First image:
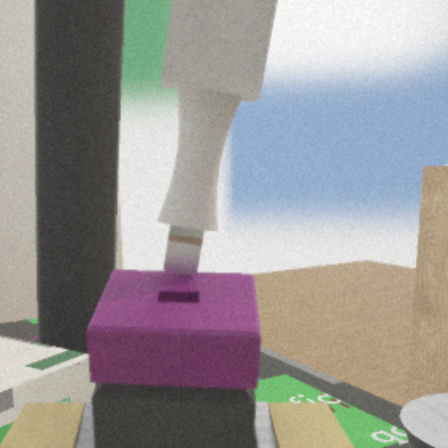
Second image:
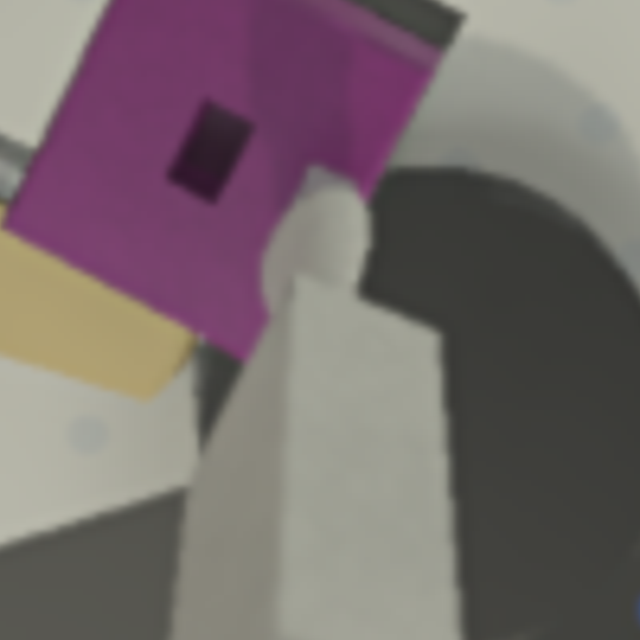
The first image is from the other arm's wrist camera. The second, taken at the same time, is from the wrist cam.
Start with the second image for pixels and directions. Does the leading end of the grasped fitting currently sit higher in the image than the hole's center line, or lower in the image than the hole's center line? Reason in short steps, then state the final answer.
Tip at [316, 207], hole at [210, 152]
Gap along the axis ≈ 0.6 mm
Pushed straight in, it lands at [318, 205]
Its miss has a component of 50.4 px down in the image
Scale that way ≈ 20.98 px/mm
Offset = 50.4 / 20.98 = 2.4 mm
So: Lower
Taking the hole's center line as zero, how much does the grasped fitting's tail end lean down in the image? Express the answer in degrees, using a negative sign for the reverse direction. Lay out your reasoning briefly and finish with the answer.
Tip at [316, 207]
30 mm back along its center line: [307, 545]
If it were straight, that would be at [206, 373]
The difference has a component of 175.6 px down in the image
At about 26.86 px/mm, that's 175.6 / 26.86 = 6.5 mm
Its tail end leans asin(6.5 / 30) = 13° that way, so its tip points up in the image
So: 13
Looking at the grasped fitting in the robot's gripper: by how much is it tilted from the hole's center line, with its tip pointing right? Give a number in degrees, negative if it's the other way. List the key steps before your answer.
Tip at [316, 207]
30 mm back along its center line: [307, 545]
If it were straight, that would be at [206, 373]
The difference has a component of 96.5 px right
At about 27.83 px/mm, that's 96.5 / 27.83 = 3.5 mm
Its tail end leans asin(3.5 / 30) = 7° that way, so its tip points left
So: -7
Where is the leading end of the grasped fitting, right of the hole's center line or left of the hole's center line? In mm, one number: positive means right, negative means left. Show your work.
Tip at [316, 207], hole at [210, 152]
Gap along the axis ≈ 0.6 mm
Pushed straight in, it lands at [318, 205]
Its miss has a component of 107.8 px right
Scale that way ≈ 20.98 px/mm
Offset = 107.8 / 20.98 = 5.1 mm
So: 5.1
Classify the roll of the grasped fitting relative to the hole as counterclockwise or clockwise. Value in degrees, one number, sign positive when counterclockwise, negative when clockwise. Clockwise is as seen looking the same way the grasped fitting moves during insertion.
2
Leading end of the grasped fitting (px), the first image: [180, 271]
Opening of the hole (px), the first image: [178, 296]
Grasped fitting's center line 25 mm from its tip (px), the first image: [218, 37]
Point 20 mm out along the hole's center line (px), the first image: [179, 98]
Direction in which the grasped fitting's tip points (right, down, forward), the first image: [-0.16, 0.95, 0.25]
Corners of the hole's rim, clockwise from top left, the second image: [204, 96], [257, 124], [215, 207], [163, 179]
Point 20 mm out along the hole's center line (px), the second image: [123, 239]
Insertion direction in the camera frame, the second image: [0.14, -0.29, 0.95]
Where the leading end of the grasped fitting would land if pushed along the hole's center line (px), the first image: [180, 276]
